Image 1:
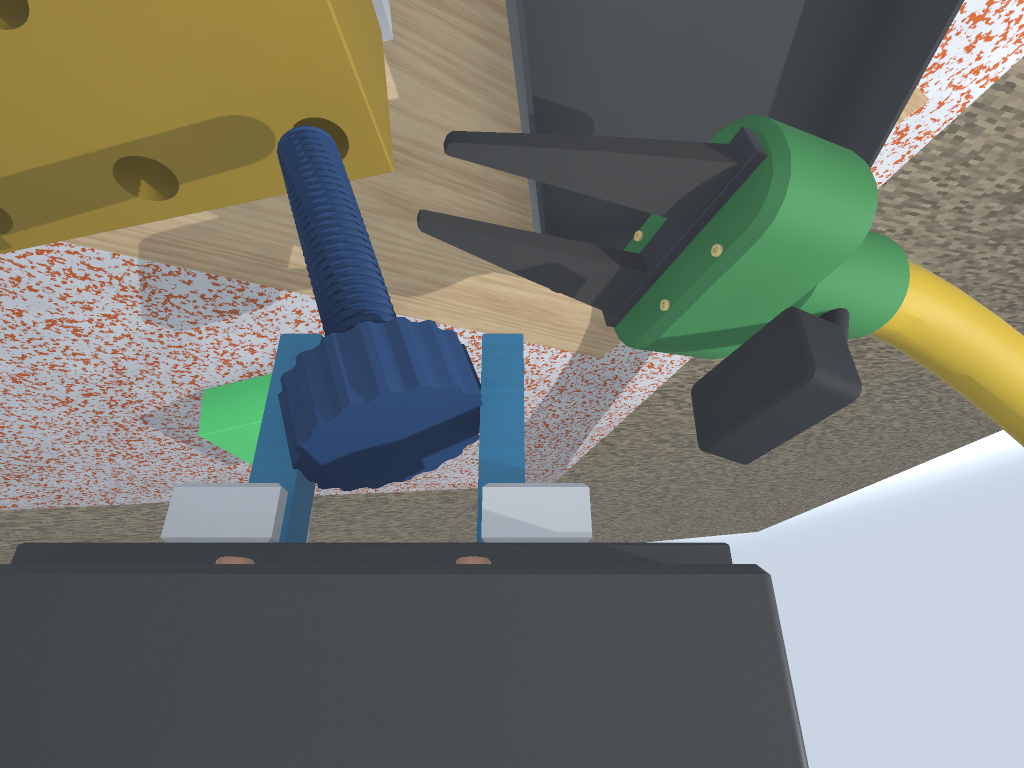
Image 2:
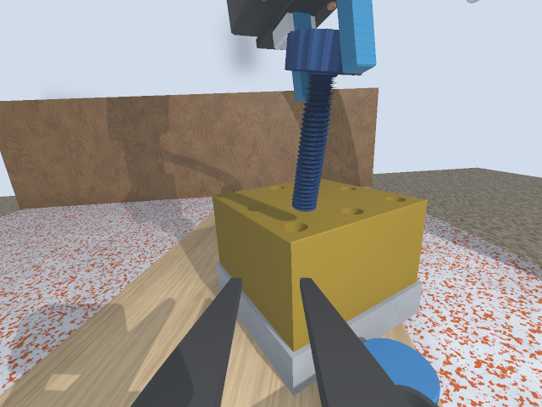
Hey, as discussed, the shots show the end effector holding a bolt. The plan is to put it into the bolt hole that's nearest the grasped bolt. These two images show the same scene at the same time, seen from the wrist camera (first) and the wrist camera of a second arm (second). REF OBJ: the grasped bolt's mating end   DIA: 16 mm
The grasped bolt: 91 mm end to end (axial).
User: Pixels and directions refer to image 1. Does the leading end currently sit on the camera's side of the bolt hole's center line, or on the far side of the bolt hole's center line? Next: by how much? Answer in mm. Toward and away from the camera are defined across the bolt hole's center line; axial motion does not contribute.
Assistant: Camera's side, 7 mm
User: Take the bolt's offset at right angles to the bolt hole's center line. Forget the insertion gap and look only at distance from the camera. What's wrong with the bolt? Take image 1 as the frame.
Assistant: Too close to the camera.
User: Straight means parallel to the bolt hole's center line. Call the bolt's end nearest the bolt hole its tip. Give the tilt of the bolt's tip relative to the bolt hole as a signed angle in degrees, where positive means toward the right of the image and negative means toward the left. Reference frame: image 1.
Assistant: -11°
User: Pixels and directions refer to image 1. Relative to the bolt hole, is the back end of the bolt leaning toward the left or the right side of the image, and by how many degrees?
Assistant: Toward the right side, 11 degrees
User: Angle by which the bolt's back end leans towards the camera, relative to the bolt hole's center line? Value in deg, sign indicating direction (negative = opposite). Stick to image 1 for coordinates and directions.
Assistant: 5
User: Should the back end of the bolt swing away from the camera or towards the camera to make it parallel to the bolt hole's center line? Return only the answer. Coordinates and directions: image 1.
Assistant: Away
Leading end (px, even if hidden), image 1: (307, 151)
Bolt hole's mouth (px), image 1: (319, 142)
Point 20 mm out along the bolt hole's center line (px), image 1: (319, 191)
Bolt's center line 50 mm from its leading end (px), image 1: (349, 286)
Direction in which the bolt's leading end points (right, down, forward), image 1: [-0.36, -0.81, 0.47]
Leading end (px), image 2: (303, 206)
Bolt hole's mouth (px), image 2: (295, 226)
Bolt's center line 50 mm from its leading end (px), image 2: (315, 125)
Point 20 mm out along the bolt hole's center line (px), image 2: (294, 196)
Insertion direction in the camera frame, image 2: [0.04, 0.96, 0.28]
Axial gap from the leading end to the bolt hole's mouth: 12 mm
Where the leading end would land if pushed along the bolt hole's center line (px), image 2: (303, 224)
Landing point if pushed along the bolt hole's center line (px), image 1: (307, 121)
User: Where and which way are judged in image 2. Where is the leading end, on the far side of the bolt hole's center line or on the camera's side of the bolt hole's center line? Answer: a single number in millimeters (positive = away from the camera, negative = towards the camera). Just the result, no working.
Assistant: 5
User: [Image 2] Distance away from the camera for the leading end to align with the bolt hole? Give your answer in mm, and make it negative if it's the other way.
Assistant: -5
